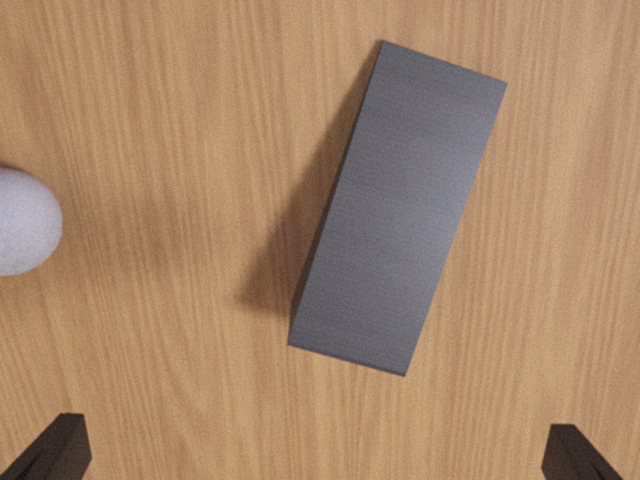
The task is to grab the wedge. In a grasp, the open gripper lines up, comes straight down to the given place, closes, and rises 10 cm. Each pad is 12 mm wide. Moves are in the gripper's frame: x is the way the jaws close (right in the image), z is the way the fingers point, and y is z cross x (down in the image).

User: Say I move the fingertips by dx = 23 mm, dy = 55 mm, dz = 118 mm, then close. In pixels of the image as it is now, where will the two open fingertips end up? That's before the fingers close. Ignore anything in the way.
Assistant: (261, 339) and (482, 343)

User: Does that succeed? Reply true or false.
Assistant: false

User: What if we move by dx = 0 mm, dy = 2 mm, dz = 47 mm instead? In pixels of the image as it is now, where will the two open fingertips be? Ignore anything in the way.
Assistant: (151, 321) and (487, 328)

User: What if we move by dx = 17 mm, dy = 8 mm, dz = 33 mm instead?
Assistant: (205, 370) and (562, 378)

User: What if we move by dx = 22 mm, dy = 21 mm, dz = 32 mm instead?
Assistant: (223, 411) and (571, 418)
